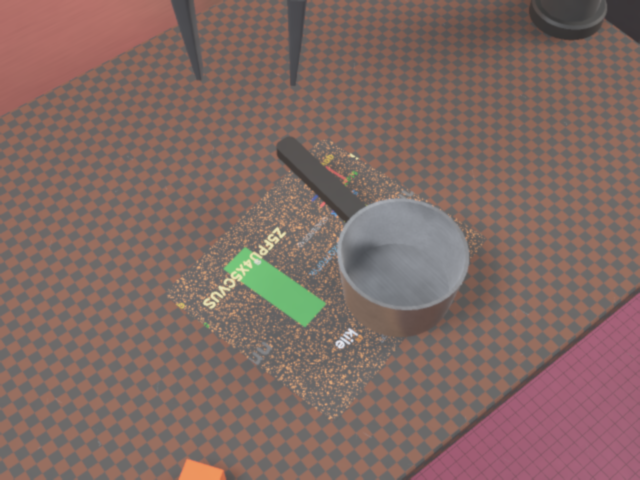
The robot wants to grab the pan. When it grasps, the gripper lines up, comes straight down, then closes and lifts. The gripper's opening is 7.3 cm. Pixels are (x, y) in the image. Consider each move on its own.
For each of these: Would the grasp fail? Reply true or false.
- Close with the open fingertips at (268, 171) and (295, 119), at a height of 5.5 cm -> true
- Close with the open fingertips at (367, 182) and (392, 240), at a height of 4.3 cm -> false
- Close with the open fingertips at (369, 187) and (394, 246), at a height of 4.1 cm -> false
